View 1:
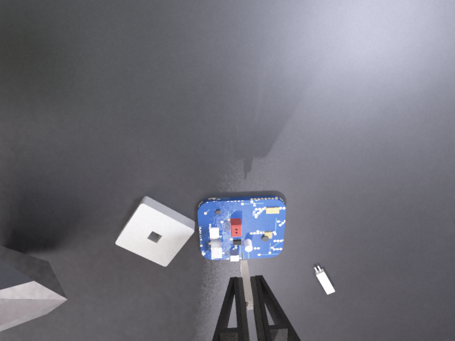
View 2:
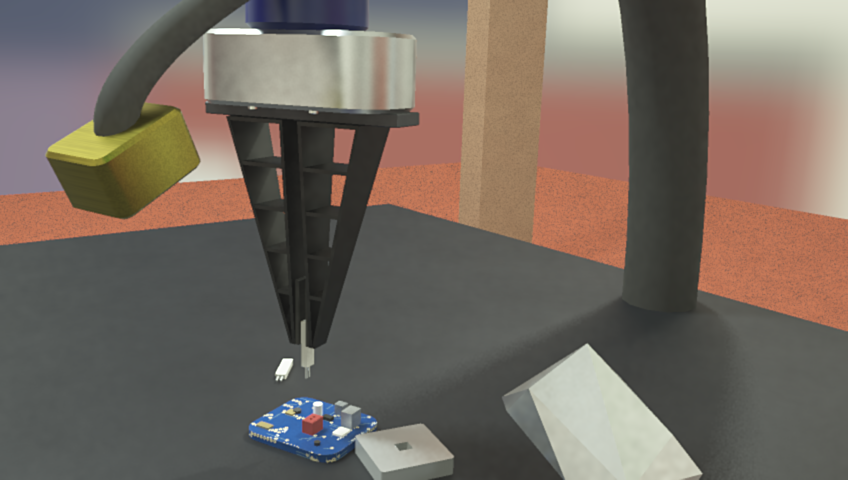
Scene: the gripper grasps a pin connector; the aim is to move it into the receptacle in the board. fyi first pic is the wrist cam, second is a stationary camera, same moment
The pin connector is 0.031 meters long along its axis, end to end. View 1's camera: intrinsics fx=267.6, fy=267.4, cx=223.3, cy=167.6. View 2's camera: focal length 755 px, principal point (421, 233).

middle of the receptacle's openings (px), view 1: (236, 231)
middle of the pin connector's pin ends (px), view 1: (242, 255)
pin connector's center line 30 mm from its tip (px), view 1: (249, 304)
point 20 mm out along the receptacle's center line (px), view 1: (238, 254)
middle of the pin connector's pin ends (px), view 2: (307, 377)
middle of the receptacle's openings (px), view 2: (312, 417)
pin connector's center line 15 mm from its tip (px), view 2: (307, 349)
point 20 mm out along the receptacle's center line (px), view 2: (312, 381)
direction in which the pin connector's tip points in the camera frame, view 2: [-0.03, 0.98, 0.21]
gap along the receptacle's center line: 23 mm
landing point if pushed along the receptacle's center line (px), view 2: (307, 418)
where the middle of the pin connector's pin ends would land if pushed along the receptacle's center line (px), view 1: (239, 228)
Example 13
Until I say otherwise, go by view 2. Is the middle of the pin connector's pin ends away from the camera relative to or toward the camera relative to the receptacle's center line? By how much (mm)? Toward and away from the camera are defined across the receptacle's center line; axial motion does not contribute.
0 mm
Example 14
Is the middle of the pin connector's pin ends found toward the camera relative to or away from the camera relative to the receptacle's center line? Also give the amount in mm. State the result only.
0 mm
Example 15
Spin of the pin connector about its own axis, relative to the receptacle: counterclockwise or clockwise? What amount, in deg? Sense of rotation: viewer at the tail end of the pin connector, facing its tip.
Can't tell exactly from this view: probably between 14.0° clockwise and 34.0° counterclockwise. A closer look or another angle would help.
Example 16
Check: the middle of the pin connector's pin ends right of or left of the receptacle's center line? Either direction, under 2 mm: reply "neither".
left
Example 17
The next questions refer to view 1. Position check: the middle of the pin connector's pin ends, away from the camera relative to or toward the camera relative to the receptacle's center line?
toward
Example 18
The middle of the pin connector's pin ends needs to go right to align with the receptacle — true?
no
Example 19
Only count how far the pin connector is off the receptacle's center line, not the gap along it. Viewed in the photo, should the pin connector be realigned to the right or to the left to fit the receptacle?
Left
